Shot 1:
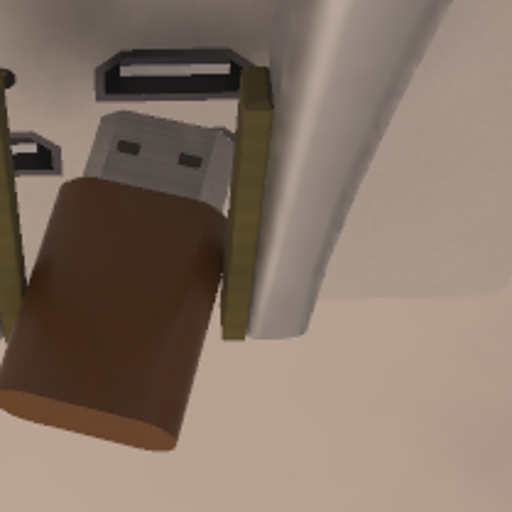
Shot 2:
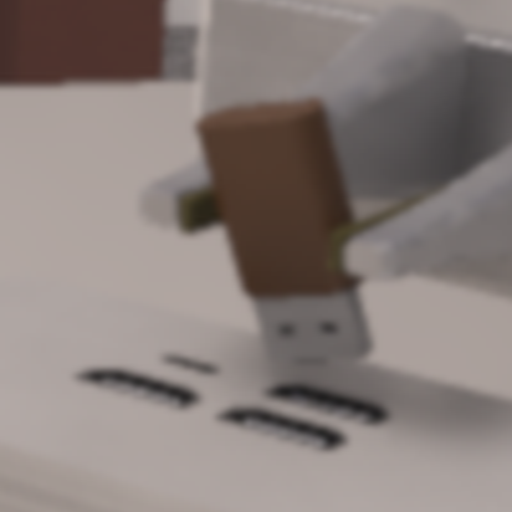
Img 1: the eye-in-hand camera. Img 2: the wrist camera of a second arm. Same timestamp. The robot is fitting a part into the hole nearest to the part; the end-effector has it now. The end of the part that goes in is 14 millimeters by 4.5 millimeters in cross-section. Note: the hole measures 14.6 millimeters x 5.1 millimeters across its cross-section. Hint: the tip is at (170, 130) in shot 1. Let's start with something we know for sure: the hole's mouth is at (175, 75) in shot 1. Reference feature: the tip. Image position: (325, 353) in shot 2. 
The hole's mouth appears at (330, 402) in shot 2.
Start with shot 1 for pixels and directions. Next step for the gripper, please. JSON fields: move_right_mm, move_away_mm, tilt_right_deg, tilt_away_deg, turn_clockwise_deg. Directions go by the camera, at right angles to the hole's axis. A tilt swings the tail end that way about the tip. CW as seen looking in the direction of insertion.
{"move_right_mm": 0.8, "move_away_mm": -1.1, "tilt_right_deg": 16, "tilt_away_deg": -11, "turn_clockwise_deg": -1}
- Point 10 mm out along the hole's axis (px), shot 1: (178, 147)
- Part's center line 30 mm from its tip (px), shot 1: (88, 404)
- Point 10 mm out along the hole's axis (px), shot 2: (337, 326)
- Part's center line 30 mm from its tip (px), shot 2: (261, 125)
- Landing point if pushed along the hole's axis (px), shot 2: (320, 403)
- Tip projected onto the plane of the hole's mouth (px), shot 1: (168, 83)
